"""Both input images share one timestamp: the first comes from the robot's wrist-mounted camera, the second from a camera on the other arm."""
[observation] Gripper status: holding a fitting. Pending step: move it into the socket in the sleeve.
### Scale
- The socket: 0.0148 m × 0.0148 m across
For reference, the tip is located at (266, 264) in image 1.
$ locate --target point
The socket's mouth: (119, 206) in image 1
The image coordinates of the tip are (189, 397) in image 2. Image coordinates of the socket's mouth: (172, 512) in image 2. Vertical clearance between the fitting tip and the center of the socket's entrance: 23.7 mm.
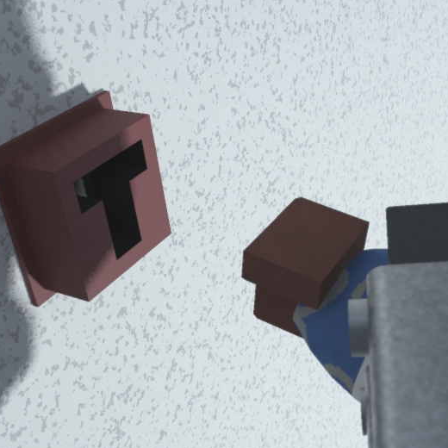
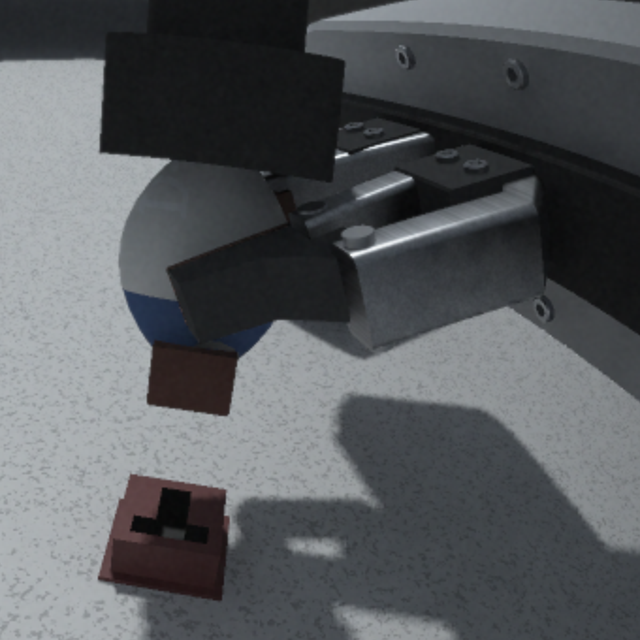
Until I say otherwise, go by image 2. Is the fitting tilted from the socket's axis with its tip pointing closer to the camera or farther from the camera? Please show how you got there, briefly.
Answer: If it were straight, the fitting would be seen about 59° from end-on
It's seen about 70° from end-on
Its back end leans 70 - 59 = 11° farther from the camera, so its tip points closer to the camera
=> Closer

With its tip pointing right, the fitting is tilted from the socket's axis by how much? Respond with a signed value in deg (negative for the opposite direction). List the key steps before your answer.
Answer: Tip at (189, 397)
50 mm back along its center line: (220, 116)
If it were straight, that would be at (218, 119)
The difference has a component of 0.8 px right
At about 6.46 px/mm, that's 0.8 / 6.46 = 0.1 mm
Its back end leans asin(0.1 / 50) = 0° that way
=> 0

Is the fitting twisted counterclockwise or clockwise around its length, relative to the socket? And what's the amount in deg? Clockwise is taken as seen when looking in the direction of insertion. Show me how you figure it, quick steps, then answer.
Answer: Across its tip, its midline runs from (151, 392) to (226, 403)
Matched to the socket, that would run from (151, 391) to (226, 403)
So it's rolled about 1° counterclockwise
=> Counterclockwise, 1 degree

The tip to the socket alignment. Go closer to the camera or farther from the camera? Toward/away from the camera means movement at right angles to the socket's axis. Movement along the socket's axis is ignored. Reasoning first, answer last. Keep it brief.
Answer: Image 2: tip at (189, 397), socket at (172, 512)
Image 1: tip at (266, 264), socket at (119, 206)
Let g be the gap along the axis, d the offset away from image 2's camera, and s the offset to the right in image 2
s ≈ 0.0 mm
In image 2 it looks 21.0 mm out along the axis: 0.76 g + 0.65 d = 21.0
In image 1 it looks 3.6 mm across the axis (down is positive): 0.81 d + 0.58 s = 3.6
Solving: g = 23.8 mm, d = 4.4 mm
=> Closer

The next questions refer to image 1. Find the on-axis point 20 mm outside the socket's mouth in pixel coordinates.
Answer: (238, 231)

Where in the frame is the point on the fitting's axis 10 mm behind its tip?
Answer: (334, 292)

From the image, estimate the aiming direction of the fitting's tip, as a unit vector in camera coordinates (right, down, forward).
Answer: [-0.87, -0.36, 0.33]

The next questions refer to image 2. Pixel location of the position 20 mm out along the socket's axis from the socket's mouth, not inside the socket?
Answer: (185, 427)

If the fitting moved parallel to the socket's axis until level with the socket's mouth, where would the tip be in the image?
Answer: (174, 498)

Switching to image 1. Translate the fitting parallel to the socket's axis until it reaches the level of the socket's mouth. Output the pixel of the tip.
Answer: (126, 233)

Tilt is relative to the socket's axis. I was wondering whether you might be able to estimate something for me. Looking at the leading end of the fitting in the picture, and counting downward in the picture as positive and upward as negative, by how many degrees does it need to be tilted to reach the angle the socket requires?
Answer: +9°
